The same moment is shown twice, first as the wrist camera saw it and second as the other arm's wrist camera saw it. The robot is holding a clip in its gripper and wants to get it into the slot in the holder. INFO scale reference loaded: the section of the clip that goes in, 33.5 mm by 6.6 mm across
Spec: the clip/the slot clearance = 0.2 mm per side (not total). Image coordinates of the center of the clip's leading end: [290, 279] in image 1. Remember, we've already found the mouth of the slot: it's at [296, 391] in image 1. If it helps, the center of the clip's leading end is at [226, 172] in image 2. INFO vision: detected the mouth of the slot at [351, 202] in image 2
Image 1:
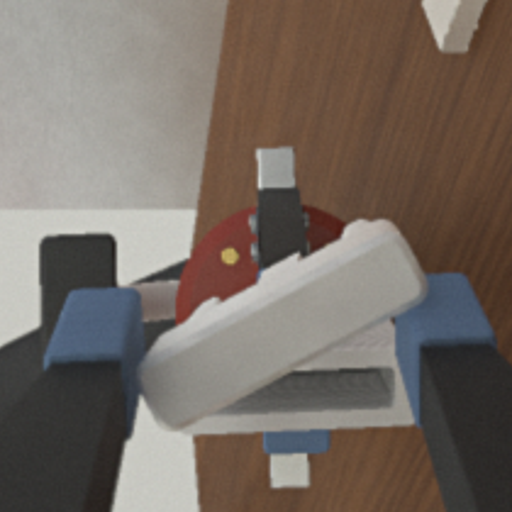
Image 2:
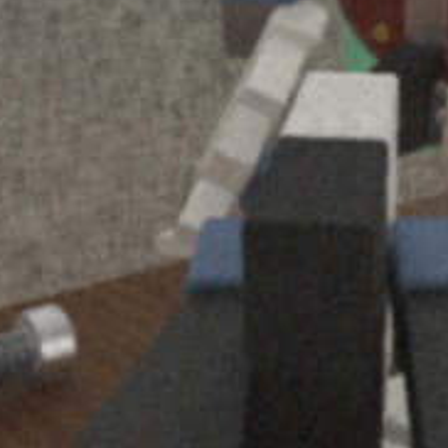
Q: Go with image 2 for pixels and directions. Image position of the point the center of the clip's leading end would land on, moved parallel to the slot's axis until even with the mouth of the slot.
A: [215, 193]
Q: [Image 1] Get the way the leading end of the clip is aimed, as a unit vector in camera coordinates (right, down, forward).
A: [0.06, 0.03, 1.00]
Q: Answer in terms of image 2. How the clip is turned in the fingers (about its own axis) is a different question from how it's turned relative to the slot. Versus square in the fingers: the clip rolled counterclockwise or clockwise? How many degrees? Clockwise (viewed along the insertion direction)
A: 26° counterclockwise
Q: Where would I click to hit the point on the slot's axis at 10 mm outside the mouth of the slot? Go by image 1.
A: [298, 409]
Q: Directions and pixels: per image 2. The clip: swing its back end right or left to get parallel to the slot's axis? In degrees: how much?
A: 1° right
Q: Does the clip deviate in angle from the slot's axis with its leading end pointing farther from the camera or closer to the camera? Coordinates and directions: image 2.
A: farther
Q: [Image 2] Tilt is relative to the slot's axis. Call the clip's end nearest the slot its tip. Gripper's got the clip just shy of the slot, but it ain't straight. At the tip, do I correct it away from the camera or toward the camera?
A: Toward
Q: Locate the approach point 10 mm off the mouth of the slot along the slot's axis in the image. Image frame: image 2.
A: [356, 175]
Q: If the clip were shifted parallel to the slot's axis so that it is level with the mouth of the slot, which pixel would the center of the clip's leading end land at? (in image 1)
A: [288, 271]
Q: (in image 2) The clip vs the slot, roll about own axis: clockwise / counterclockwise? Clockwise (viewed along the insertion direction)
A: counterclockwise
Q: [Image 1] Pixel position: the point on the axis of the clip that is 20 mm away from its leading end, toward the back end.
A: [285, 302]
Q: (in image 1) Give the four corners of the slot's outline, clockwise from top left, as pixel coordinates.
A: [195, 375], [394, 366], [396, 408], [197, 417]
